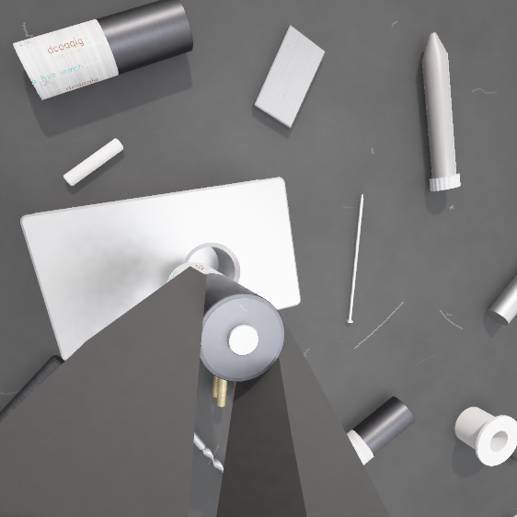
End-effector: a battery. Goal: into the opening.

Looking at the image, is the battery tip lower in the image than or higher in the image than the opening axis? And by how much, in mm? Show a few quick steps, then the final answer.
Leading end at (193, 289), opening at (211, 272)
Gap along the axis ≈ 16.6 mm
Pushed straight in, it lands at (187, 282)
Its miss has a component of 9.1 px down in the image
Scale that way ≈ 2.33 px/mm
Offset = 9.1 / 2.33 = 3.9 mm
So: 3.9 mm lower
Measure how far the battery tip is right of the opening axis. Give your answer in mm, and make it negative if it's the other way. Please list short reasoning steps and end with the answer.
Leading end at (193, 289), opening at (211, 272)
Gap along the axis ≈ 16.6 mm
Pushed straight in, it lands at (187, 282)
Its miss has a component of 24.8 px left
Scale that way ≈ 2.35 px/mm
Offset = 24.8 / 2.35 = 10.6 mm
So: -10.6
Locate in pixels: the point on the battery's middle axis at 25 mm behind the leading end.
(205, 301)
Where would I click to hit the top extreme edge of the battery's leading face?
(192, 261)
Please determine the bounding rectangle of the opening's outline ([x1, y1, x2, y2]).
[186, 247, 236, 297]
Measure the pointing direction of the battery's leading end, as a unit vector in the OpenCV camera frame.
[-0.32, -0.20, 0.93]
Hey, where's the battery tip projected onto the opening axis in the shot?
(220, 277)
